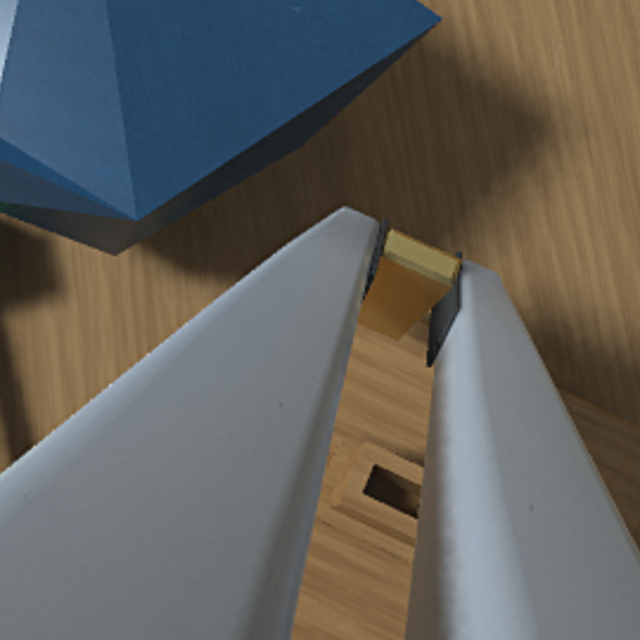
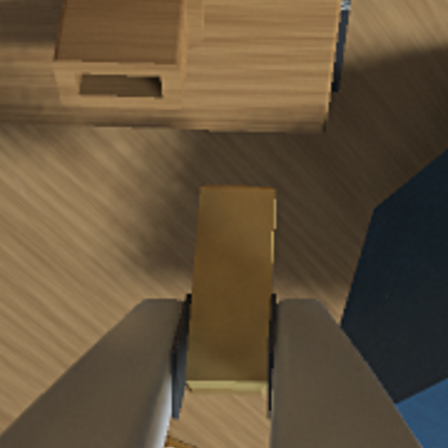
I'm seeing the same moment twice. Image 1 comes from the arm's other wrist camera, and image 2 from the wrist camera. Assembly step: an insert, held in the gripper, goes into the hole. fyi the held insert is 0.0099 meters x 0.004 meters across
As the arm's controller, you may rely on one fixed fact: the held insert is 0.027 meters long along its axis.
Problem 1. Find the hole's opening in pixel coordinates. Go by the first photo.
(400, 493)
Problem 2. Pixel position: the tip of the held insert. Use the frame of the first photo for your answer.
(370, 316)
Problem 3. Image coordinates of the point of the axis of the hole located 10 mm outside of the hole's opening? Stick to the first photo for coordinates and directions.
(417, 489)
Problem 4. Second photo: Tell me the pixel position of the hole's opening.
(119, 85)
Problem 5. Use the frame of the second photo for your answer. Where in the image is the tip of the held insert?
(238, 190)
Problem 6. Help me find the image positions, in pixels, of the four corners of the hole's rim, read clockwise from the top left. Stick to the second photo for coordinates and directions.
(74, 73), (160, 76), (162, 97), (78, 95)
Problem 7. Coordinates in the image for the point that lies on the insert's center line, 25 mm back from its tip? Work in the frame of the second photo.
(227, 372)
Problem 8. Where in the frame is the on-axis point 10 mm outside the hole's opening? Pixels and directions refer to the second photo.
(109, 155)
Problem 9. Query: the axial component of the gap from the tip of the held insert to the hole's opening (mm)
1.8 mm
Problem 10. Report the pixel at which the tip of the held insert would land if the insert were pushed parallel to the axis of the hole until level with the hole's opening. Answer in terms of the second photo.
(239, 178)
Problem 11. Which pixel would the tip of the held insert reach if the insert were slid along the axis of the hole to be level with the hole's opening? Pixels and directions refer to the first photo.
(367, 319)
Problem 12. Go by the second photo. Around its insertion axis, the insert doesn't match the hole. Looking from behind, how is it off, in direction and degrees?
Counter-clockwise by 2.9°
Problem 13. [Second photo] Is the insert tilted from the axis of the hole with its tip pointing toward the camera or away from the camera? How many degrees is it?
toward, 4.8°
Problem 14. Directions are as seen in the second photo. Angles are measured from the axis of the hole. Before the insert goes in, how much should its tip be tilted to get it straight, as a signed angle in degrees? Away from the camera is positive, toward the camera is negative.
+4.8°
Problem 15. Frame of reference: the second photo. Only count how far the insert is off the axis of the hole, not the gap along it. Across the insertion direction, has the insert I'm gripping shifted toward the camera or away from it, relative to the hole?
It has shifted away from the camera.
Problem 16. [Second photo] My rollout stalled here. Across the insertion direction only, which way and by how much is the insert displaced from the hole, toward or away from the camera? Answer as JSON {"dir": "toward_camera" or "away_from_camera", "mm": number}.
{"dir": "away_from_camera", "mm": 18.6}
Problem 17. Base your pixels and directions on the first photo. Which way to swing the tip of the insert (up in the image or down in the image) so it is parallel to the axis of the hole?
up
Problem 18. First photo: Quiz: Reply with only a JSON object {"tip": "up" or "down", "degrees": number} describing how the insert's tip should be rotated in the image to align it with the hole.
{"tip": "up", "degrees": 4.1}
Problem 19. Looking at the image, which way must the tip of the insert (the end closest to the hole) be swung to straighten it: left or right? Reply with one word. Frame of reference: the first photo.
right
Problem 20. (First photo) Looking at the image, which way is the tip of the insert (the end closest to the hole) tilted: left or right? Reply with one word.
left
